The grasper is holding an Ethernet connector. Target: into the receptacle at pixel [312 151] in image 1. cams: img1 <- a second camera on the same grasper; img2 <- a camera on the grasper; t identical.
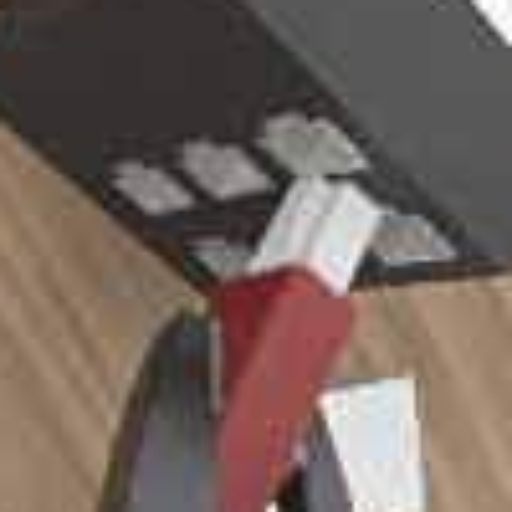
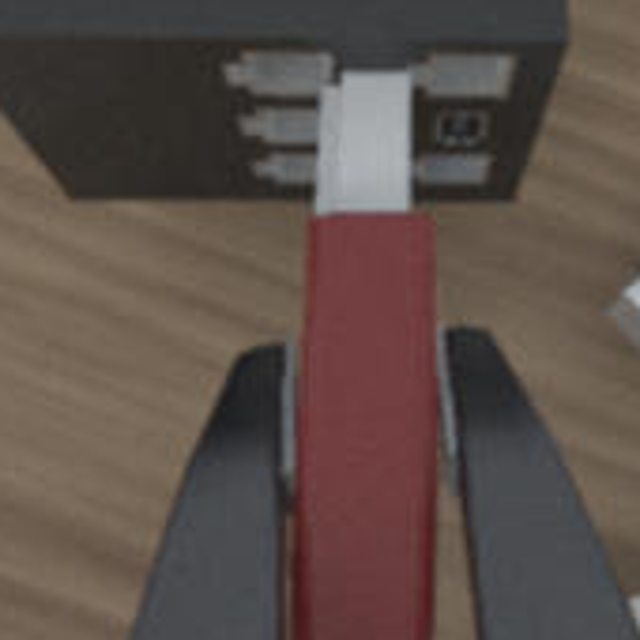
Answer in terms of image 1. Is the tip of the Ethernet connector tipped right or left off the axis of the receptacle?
Left

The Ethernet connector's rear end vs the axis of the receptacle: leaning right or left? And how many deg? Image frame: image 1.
3° right

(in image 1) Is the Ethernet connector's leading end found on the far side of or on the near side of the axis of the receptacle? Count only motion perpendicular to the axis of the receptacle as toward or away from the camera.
Far side

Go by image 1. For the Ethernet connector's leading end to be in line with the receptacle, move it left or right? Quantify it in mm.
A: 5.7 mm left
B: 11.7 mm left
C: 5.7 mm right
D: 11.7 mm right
A

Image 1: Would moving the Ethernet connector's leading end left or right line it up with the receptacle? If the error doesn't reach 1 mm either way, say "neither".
Left
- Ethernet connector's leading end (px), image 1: (334, 204)
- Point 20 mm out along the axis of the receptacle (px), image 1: (236, 282)
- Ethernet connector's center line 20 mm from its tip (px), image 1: (272, 329)
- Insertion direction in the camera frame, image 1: [0.50, -0.85, 0.19]
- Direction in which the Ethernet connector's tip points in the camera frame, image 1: [0.44, -0.85, 0.28]
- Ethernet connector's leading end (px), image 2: (376, 94)
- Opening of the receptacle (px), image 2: (289, 74)
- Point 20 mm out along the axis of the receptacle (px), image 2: (278, 281)
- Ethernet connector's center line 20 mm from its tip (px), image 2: (371, 291)
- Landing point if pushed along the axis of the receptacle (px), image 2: (376, 87)
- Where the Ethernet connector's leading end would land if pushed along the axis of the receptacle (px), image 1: (336, 199)
